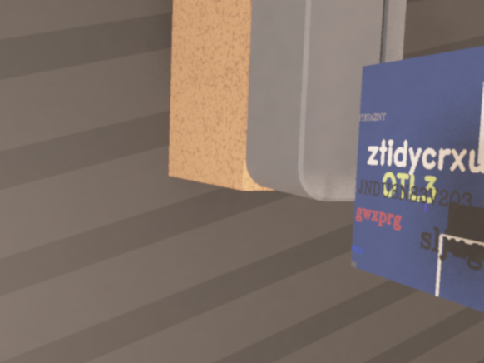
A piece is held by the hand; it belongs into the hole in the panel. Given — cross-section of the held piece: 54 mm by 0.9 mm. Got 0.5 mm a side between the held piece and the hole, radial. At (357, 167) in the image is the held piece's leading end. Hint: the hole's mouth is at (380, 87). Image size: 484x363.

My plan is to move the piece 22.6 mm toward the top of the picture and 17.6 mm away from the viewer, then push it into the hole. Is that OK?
Not yet. Tilt the piece's rear end 2.2° toward the viewer, pivoting on its tip. Then make that move, and guide it straight in.
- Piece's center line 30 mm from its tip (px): (440, 175)
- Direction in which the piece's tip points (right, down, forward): [-0.39, -0.09, 0.92]
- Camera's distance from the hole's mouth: 18.4 cm
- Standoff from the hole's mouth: 14.9 mm
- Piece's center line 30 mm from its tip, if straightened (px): (436, 177)
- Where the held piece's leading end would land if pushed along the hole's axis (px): (328, 164)
